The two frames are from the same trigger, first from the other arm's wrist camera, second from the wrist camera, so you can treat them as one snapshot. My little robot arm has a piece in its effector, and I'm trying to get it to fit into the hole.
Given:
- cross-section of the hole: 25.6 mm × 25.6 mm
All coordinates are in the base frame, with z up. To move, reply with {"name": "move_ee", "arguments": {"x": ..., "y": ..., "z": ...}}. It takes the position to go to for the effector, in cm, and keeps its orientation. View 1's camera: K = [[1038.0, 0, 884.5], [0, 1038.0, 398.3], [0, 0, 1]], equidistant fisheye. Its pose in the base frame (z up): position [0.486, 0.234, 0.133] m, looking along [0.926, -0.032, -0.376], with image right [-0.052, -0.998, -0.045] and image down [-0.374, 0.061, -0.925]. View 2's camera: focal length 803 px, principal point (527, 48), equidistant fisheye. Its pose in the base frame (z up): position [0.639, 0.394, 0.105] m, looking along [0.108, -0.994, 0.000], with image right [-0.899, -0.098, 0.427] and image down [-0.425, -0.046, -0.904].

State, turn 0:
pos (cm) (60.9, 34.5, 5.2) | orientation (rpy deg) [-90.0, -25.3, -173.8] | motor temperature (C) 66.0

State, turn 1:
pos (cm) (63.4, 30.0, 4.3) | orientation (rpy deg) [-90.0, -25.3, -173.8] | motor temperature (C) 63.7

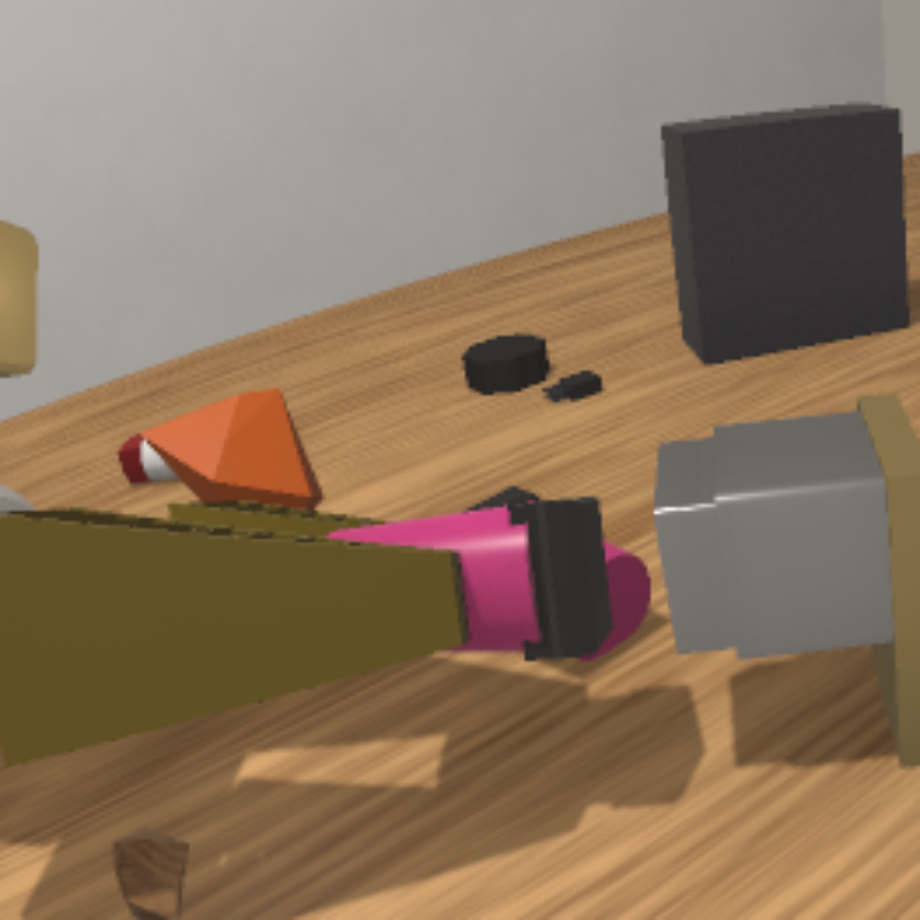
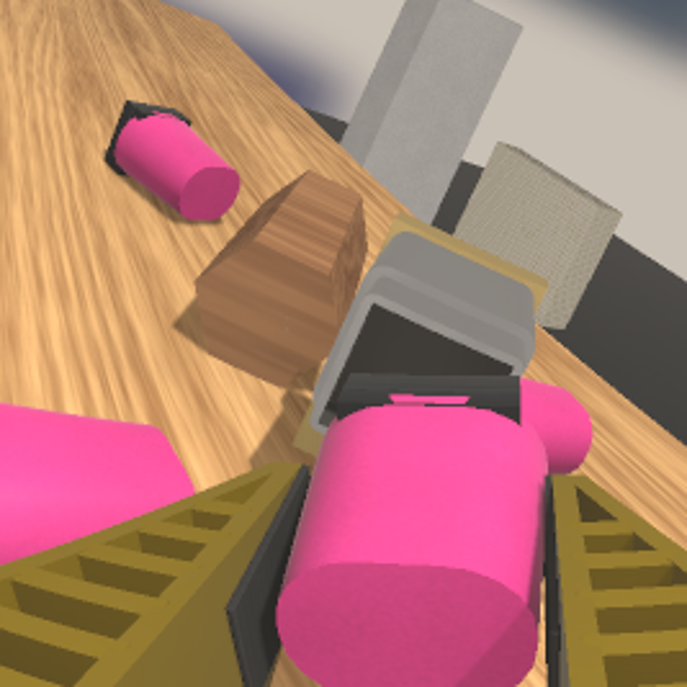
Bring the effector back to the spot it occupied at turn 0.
{"name": "move_ee", "arguments": {"x": 60.9, "y": 34.5, "z": 5.2}}
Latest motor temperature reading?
63.7 C
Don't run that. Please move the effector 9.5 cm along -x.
{"name": "move_ee", "arguments": {"x": 53.9, "y": 30.0, "z": 4.3}}
